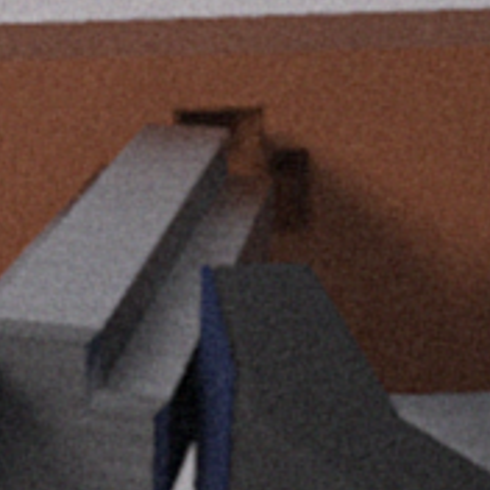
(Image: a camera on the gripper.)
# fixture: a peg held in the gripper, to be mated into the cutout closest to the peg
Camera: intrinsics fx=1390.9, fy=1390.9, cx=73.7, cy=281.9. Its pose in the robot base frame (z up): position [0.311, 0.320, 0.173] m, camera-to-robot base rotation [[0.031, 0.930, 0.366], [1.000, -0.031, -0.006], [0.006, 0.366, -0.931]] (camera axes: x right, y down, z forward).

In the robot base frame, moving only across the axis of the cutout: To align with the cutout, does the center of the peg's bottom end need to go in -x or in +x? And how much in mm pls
+x, 1.2 mm

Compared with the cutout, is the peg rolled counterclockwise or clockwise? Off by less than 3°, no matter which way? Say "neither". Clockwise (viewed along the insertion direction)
neither

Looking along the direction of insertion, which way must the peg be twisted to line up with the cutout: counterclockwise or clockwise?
counterclockwise

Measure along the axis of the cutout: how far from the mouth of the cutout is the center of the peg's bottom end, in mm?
7.3 mm

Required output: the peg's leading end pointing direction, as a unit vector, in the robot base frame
[0.00, 0.27, -0.96]

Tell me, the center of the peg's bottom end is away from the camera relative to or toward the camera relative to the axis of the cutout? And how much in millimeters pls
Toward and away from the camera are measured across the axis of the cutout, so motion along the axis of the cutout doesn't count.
Toward, 2.4 mm

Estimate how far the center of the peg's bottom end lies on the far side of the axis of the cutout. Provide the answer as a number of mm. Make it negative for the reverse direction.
-2.4

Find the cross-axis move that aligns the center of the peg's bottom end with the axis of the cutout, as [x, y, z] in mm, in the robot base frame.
[1.2, 4.6, 0.0]

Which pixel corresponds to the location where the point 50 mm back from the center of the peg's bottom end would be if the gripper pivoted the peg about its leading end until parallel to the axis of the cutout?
(240, 417)

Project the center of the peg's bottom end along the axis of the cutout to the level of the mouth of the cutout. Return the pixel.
(181, 187)

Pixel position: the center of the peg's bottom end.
(187, 208)

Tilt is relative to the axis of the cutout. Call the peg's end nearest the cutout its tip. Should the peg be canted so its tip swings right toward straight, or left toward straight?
Left

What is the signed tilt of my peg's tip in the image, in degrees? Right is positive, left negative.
15°

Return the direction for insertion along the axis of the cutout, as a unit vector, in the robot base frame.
[0.00, 0.00, -1.00]

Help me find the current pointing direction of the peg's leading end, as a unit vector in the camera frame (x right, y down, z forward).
[0.27, -0.36, 0.90]

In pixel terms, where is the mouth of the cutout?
(222, 196)

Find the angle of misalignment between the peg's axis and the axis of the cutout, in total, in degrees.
16°
